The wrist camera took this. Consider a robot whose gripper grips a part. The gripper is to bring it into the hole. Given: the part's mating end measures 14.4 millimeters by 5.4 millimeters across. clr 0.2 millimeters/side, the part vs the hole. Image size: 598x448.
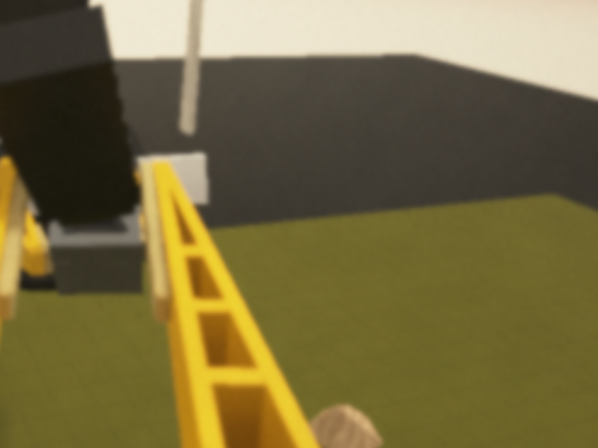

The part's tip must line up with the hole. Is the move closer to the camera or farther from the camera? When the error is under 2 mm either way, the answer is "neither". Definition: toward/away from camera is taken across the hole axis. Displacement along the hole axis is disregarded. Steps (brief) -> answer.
Tip at (96, 209), hole at (94, 221)
Gap along the axis ≈ 28.2 mm
Pushed straight in, it lands at (104, 280)
Its miss has a component of 59.0 px closer to the camera
Scale that way ≈ 4.28 px/mm
Offset = 59.0 / 4.28 = 13.8 mm
Answer: farther

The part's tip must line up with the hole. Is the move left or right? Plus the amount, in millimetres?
0.6 mm left

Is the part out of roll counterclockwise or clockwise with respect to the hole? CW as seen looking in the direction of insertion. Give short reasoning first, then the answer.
Across its tip, its midline runs from (60, 216) to (132, 202)
Matched to the hole, that would run from (60, 212) to (132, 205)
So it's rolled about 6° counterclockwise
Answer: counterclockwise

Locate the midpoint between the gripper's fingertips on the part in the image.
(84, 172)

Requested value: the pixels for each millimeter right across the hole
4.5

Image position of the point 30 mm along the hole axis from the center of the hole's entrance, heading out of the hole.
(85, 142)
